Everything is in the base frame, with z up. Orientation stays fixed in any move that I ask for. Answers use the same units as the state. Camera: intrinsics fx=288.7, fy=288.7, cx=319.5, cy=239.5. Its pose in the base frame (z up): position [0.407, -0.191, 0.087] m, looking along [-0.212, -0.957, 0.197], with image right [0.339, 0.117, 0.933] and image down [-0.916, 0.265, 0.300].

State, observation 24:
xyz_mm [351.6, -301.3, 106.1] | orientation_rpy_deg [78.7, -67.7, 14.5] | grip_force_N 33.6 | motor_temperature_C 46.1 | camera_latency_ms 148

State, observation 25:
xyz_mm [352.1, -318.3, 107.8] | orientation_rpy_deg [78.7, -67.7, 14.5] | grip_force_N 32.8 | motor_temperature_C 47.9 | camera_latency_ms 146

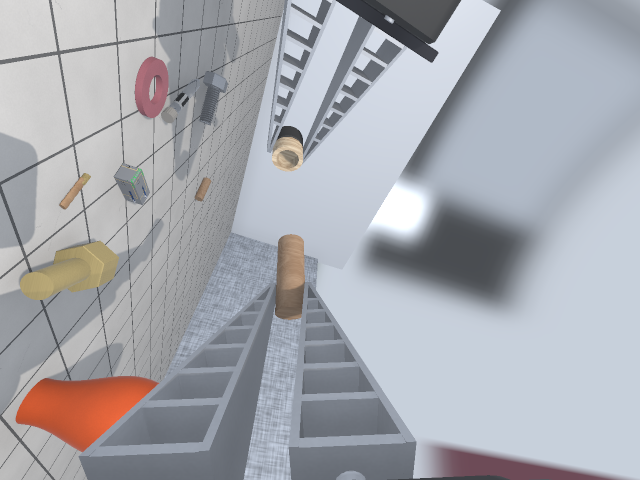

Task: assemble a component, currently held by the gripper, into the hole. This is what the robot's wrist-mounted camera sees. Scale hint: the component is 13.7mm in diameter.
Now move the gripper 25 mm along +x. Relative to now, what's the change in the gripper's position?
[25.0, 0.0, 0.0]
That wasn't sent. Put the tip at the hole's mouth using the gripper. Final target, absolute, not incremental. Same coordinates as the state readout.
[392.3, -365.0, 93.0]
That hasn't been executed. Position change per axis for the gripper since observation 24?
[0.5, -17.0, 1.7]
